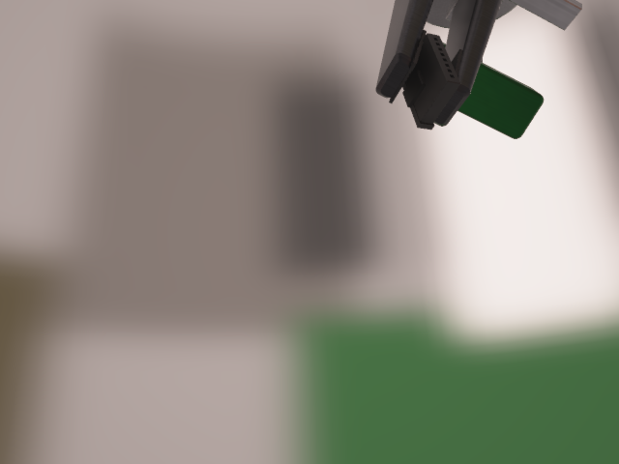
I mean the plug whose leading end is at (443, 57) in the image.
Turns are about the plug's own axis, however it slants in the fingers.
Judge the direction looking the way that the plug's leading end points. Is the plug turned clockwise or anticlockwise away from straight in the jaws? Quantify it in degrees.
clockwise, 27°
